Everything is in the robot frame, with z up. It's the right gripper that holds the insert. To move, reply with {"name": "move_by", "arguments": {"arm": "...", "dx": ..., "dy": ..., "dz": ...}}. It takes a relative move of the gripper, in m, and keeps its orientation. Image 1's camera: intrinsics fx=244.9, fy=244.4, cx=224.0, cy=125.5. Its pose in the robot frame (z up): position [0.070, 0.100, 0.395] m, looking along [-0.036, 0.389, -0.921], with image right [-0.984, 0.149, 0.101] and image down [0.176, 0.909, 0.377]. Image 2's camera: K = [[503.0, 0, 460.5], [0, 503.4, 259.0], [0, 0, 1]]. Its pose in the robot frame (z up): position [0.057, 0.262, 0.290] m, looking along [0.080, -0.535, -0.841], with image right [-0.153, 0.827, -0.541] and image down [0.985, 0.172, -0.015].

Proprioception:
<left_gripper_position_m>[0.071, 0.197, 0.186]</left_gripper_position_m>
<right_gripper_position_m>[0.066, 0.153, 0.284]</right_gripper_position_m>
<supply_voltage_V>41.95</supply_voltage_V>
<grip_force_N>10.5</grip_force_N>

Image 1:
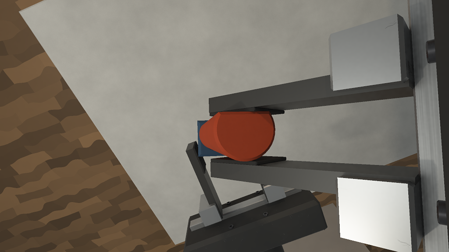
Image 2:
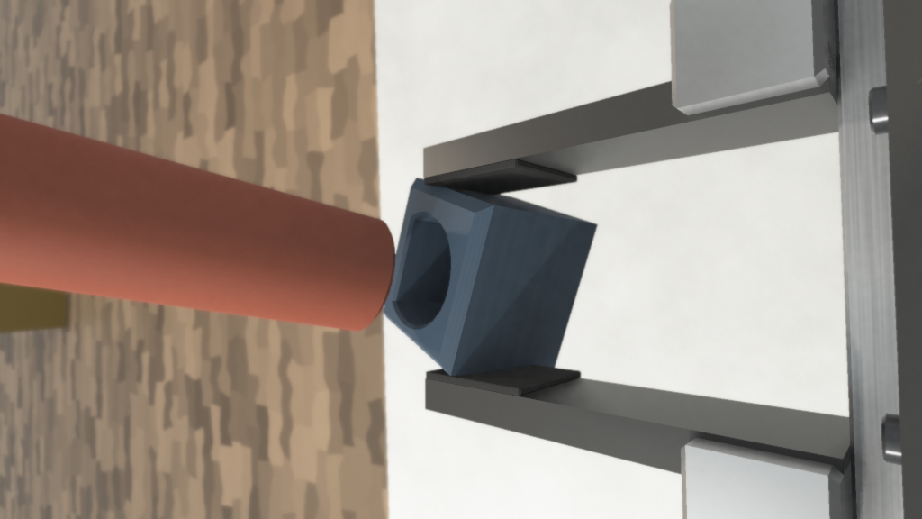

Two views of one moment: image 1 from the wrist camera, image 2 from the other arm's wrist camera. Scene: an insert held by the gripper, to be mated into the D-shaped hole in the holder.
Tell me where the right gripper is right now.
[0.066, 0.153, 0.284]
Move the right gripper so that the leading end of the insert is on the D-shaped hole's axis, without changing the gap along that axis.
{"name": "move_by", "arguments": {"arm": "right", "dx": -0.002, "dy": 0.002, "dz": 0.001}}
